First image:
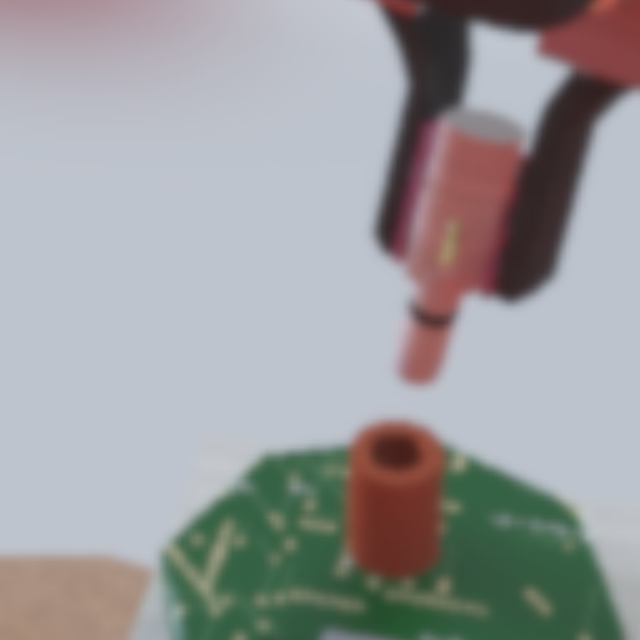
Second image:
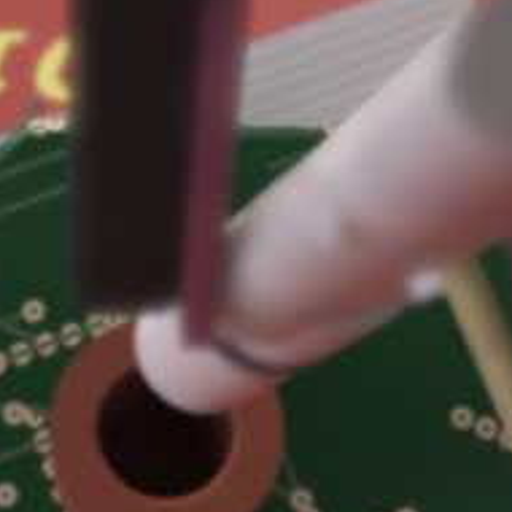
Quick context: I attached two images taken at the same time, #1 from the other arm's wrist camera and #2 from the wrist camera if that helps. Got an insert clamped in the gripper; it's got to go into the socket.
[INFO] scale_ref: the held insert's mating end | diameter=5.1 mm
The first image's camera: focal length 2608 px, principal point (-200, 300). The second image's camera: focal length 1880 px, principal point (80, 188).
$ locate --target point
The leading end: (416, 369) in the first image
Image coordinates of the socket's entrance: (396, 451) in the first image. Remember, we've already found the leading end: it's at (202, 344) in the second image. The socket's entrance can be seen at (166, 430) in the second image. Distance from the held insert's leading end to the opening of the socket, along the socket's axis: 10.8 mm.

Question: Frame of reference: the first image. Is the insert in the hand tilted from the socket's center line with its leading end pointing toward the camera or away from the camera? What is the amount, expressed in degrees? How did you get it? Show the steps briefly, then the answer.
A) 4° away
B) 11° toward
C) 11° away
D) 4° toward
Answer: If it were straight, the insert would be seen about 48° from end-on
It's seen about 44° from end-on
Its back end leans 48 - 44 = 4° toward the camera, so its leading end points away from the camera
So: A
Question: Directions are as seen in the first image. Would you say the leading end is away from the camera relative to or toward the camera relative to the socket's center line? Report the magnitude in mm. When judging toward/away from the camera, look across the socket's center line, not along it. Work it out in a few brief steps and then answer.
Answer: Leading end at (416, 369), socket at (396, 451)
Gap along the axis ≈ 10.8 mm
Pushed straight in, it lands at (413, 444)
Its miss has a component of 7.8 px away from the camera
Scale that way ≈ 6.48 px/mm
Offset = 7.8 / 6.48 = 1.2 mm
So: Away, 1.2 mm
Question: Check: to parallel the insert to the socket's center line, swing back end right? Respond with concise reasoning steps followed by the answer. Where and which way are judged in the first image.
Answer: Leading end at (416, 369)
30 mm back along its center line: (475, 158)
If it were straight, that would be at (424, 138)
The difference has a component of 52.1 px right
At about 10.7 px/mm, that's 52.1 / 10.7 = 4.9 mm
Its back end leans asin(4.9 / 30) = 9° that way, so its leading end points left
So: No
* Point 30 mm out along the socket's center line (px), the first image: (402, 232)
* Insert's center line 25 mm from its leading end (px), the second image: (449, 164)
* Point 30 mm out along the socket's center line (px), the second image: (215, 302)
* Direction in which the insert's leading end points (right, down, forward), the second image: [-0.18, 0.25, 0.95]
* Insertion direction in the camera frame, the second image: [0.00, 0.24, 0.97]
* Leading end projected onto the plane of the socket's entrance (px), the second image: (186, 385)
